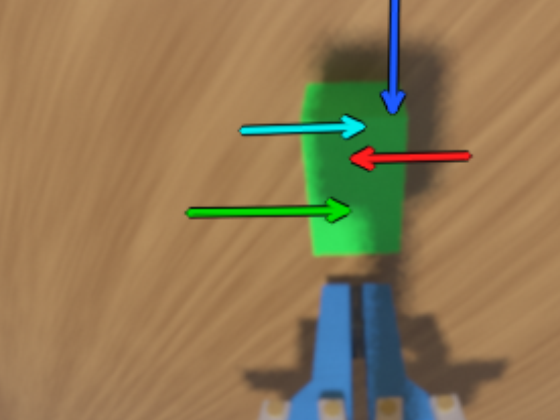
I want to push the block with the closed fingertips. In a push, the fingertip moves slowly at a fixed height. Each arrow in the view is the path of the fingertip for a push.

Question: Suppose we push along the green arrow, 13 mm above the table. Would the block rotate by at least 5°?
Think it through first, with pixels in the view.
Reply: The push goes from [189, 212] to [346, 210].
In the view, it goes mostly right.
The center of mass is at [354, 171]. Projected to the push's height, it's at [354, 177].
The push's line passes below the center of mass.
Pushing right, below the center of mass, turns it counterclockwise.
Answer: Yes.
